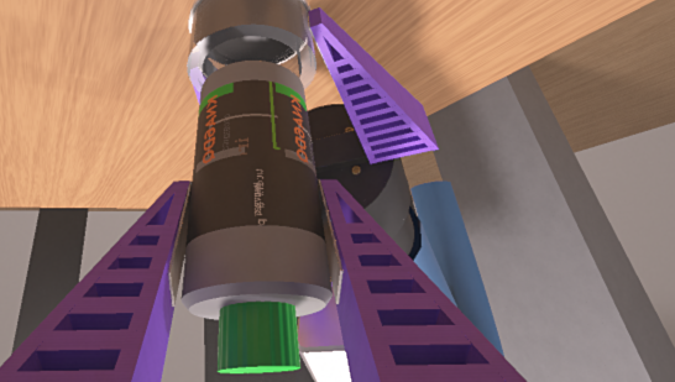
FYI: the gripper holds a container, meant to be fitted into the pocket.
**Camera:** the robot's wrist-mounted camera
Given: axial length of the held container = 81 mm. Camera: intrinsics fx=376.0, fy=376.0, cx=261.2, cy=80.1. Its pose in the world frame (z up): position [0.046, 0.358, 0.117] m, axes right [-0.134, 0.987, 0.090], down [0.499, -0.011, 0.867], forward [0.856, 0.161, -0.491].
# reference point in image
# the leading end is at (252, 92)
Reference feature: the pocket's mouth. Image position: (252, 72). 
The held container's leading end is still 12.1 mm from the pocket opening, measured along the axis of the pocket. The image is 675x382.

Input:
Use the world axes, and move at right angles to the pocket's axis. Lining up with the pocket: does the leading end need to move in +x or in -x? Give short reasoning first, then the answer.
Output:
Move right ≈ 0.0 mm, along [-0.12, 0.99, 0.06]
Move away from the camera ≈ 2.9 mm, along [0.98, 0.11, 0.16]
x: 0.0 × -0.12 + 2.9 × 0.98 = 2.8 mm
Answer: +x
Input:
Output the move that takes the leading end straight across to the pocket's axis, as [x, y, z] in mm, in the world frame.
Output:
[2.9, 0.3, 0.5]
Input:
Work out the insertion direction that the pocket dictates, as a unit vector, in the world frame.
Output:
[0.15, 0.08, -0.99]
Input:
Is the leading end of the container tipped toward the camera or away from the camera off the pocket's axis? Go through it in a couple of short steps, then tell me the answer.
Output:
Leading end at (252, 92)
50 mm back along its center line: (255, 229)
If it were straight, that would be at (255, 231)
The difference has a component of 2.0 px toward the camera
At about 1.1 px/mm, that's 2.0 / 1.1 = 1.8 mm
Its back end leans asin(1.8 / 50) = 2° that way, so its leading end points away from the camera
Answer: Away
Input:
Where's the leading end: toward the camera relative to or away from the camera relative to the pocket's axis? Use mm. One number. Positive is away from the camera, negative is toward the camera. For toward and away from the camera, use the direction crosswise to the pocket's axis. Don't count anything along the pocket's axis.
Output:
-2.9
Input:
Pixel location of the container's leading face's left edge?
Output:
(206, 93)
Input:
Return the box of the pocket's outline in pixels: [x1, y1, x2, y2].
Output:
[201, 36, 301, 100]
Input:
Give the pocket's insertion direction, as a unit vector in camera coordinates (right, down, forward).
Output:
[-0.03, -0.78, 0.62]
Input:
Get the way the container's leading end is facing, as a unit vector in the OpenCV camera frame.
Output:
[-0.03, -0.76, 0.65]
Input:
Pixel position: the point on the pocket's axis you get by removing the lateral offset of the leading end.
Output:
(252, 96)
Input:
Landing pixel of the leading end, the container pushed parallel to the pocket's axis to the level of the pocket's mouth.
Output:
(252, 67)
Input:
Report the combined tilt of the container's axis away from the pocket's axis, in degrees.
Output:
2°
